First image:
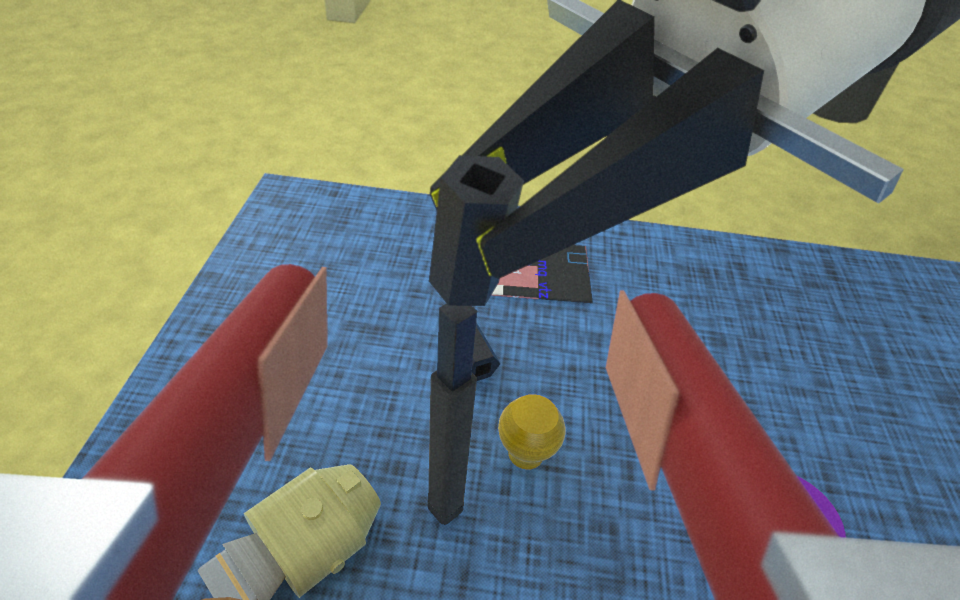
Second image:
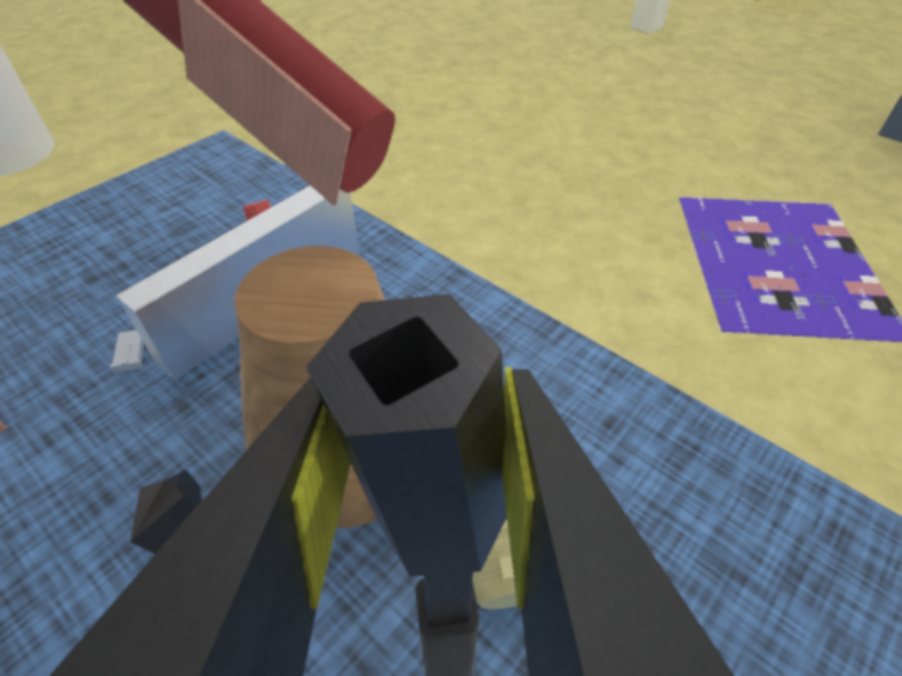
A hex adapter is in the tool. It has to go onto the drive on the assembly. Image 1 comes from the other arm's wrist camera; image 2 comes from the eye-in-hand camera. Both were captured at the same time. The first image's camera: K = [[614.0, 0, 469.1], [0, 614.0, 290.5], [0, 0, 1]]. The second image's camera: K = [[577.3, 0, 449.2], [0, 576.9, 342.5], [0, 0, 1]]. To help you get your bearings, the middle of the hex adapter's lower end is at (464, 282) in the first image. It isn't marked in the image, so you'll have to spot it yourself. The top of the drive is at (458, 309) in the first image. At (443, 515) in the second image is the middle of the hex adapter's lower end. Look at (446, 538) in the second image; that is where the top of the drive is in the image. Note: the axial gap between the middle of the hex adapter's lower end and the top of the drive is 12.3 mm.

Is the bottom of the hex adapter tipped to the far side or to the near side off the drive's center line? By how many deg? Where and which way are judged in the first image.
4° to the far side

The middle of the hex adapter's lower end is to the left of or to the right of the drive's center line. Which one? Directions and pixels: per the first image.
right

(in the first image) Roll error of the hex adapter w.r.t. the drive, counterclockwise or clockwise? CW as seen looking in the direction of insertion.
counterclockwise

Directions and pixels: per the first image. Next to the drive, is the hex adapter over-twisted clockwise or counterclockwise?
counterclockwise

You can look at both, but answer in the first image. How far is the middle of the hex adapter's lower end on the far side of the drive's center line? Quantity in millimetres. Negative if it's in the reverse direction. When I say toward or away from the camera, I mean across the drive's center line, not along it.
0.5

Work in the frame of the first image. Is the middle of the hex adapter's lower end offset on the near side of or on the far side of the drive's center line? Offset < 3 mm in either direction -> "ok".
ok

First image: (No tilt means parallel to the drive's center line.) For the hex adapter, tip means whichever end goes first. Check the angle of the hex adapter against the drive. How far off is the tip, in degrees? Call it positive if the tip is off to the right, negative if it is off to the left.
-4°

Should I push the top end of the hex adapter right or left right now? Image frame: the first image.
Left
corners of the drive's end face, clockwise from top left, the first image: (438, 308), (459, 295), (478, 311), (456, 324)
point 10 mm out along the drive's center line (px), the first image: (459, 288)
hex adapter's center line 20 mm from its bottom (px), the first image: (472, 238)
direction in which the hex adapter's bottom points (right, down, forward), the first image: [-0.13, 0.65, 0.75]
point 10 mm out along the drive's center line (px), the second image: (445, 514)
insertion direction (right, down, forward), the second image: [0.00, 0.67, 0.74]
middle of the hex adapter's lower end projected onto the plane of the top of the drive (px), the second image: (444, 545)
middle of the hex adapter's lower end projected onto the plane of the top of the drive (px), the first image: (462, 308)
